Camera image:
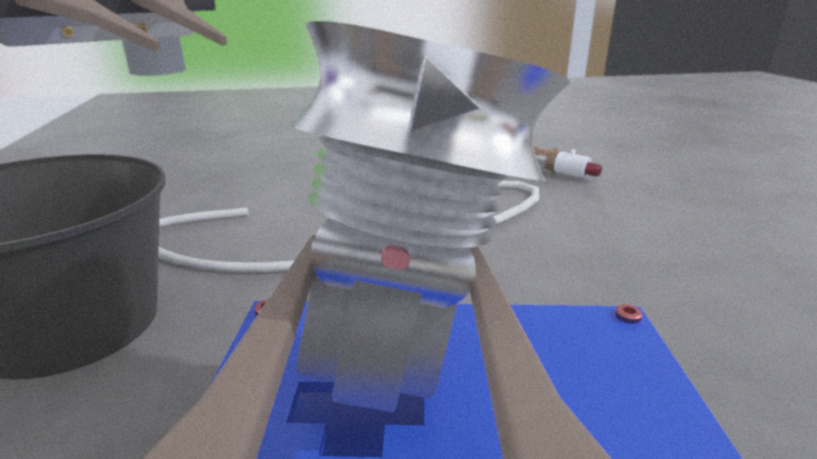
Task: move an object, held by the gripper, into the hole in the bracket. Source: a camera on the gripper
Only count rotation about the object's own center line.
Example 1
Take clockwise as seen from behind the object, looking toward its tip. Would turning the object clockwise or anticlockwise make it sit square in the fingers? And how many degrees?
clockwise, 2 deg
